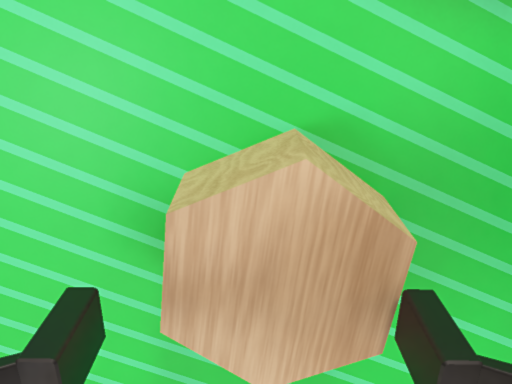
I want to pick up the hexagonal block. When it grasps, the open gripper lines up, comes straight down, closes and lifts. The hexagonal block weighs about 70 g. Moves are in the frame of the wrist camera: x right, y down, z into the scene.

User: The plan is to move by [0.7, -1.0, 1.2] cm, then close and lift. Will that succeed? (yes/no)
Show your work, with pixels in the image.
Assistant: Open fingertips: [139, 268] and [407, 270]
Their height above the table: 1.8 cm
Way in: clear.
The fingers overlap it by 1.3 cm from their tips.
Width at the pads: 6.7 cm
Once gripped, the pads press on it about 5° from head-on.
Weight: about 70 g
Center of mass: [279, 259], 0.2 cm horizontally from the middle of where it's gripped
The pads can hold that.
Answer: yes

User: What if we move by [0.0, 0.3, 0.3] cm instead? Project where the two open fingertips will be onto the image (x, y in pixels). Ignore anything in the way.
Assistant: [106, 319] and [394, 321]

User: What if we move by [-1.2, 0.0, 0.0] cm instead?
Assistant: [58, 313] and [352, 314]

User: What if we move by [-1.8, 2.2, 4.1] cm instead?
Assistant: [95, 340] and [314, 341]

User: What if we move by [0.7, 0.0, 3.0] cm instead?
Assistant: [154, 288] and [388, 289]

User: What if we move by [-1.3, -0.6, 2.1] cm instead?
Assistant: [85, 277] and [335, 278]

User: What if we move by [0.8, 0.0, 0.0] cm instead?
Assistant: [130, 312] and [424, 314]
